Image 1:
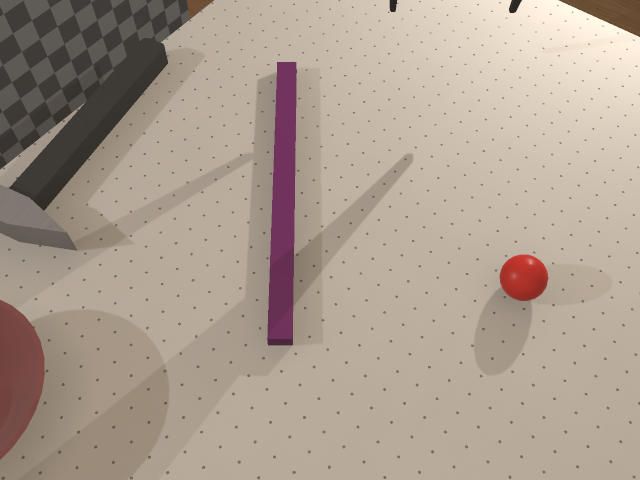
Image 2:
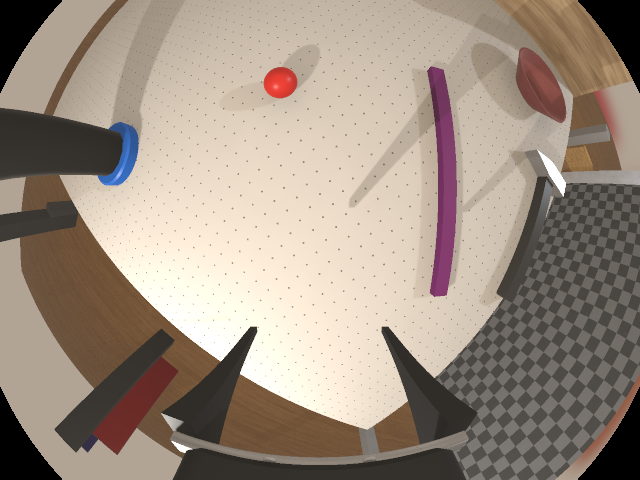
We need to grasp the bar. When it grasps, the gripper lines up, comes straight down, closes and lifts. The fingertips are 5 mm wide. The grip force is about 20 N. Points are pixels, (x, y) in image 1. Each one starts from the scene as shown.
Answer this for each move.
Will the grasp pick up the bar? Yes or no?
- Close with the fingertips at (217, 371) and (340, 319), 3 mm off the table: No
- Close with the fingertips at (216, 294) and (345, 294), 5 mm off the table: Yes
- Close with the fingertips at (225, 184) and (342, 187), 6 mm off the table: Yes
